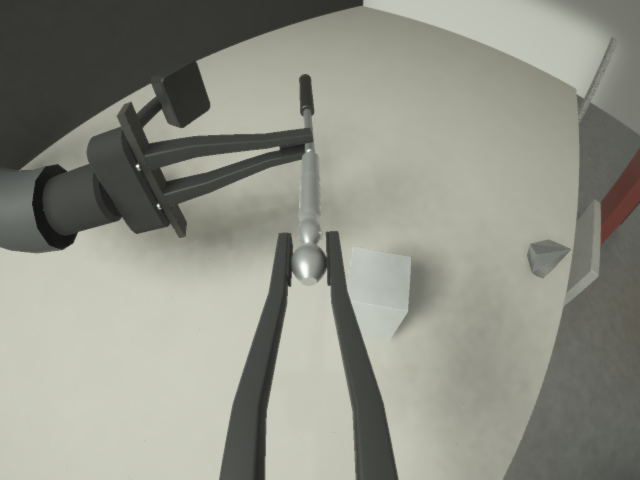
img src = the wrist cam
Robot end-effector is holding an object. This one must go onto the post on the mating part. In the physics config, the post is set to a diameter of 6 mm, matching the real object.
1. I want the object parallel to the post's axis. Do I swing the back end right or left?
Right

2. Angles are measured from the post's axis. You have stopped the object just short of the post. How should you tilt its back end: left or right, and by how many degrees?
Right, 3°

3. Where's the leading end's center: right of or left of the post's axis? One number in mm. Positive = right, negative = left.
0.0

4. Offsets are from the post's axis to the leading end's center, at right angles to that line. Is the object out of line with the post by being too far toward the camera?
Yes

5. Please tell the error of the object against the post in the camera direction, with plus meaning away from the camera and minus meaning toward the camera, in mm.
-3.6 mm

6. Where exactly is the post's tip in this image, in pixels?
(310,154)

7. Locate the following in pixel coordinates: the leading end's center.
(310,158)

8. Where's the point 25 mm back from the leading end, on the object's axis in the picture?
(310,186)

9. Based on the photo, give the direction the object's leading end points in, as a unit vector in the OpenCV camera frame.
[-0.02, -0.74, 0.67]

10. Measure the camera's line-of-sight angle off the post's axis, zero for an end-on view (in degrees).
35

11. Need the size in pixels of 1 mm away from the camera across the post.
1.3

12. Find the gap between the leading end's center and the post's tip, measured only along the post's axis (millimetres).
9.7

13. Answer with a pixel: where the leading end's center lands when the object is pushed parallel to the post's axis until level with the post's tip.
(309,149)
